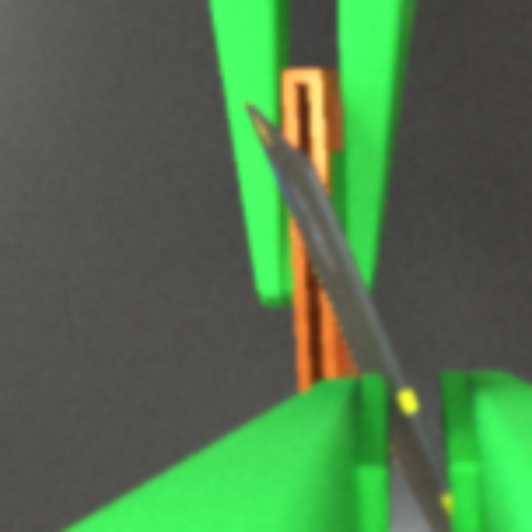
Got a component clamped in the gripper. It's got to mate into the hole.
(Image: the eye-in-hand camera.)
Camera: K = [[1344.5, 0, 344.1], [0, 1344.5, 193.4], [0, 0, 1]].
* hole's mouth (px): (311, 267)
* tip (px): (323, 283)
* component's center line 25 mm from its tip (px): (346, 323)
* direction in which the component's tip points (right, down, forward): [-0.13, -0.12, 0.98]
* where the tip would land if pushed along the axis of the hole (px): (329, 269)
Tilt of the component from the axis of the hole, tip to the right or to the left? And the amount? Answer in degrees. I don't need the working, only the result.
10° left
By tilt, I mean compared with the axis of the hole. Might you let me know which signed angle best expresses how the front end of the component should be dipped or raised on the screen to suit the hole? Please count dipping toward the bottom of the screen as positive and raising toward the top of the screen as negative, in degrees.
+4°
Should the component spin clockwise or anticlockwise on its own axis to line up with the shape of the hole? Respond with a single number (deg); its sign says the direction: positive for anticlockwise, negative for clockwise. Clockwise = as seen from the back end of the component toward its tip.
-20
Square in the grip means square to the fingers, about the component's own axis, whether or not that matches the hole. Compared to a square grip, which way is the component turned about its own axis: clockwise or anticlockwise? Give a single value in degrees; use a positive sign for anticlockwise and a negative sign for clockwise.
20
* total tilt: 10°
